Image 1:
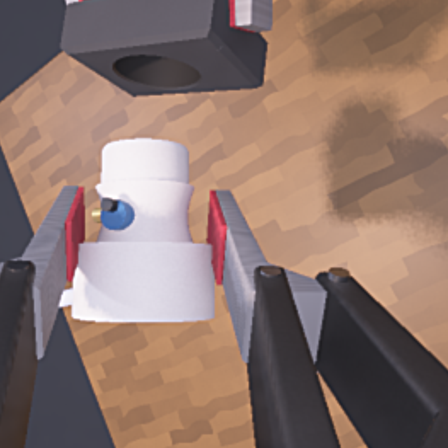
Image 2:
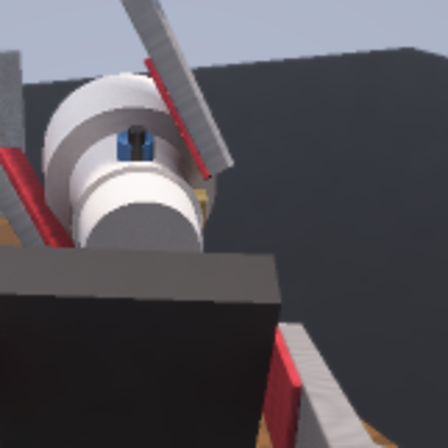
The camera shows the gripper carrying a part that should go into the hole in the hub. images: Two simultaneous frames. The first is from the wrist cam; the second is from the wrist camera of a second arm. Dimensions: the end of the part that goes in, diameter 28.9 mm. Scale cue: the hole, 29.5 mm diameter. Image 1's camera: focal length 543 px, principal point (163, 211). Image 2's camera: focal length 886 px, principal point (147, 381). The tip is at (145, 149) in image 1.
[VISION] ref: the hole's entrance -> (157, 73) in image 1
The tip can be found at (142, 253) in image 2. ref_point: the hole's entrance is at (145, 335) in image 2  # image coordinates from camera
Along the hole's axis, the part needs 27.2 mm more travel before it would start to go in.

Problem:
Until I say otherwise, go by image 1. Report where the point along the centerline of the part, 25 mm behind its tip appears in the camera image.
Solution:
(145, 224)
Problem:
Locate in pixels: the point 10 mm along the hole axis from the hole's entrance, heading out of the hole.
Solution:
(153, 101)
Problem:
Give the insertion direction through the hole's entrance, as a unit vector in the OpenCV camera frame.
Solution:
[0.13, -0.98, 0.12]
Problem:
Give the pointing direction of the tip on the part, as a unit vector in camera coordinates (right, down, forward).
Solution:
[0.01, -0.99, 0.11]
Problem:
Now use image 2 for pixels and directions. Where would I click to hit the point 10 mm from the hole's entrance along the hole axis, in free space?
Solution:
(146, 306)
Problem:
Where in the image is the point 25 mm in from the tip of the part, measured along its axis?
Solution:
(133, 203)
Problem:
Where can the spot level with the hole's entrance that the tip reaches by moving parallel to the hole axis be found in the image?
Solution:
(141, 327)
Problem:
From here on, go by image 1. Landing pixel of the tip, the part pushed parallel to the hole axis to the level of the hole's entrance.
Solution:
(156, 71)
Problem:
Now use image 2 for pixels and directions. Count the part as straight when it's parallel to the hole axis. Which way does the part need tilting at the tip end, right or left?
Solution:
Left
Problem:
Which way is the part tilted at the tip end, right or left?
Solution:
Right
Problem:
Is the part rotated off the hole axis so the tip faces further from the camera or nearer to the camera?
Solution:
nearer
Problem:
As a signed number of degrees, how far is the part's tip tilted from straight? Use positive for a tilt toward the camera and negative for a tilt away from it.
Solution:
+4°
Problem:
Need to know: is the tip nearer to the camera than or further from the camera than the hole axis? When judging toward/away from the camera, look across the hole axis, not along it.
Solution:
nearer
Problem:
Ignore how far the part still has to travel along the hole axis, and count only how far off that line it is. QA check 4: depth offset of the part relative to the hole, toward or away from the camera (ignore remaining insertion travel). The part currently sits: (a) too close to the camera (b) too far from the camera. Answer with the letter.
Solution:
a
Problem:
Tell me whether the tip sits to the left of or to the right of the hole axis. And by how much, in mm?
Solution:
left, 1.1 mm
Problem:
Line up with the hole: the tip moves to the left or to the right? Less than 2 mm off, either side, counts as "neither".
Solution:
neither
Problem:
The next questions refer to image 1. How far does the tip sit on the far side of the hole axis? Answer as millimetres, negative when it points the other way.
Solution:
-2.5
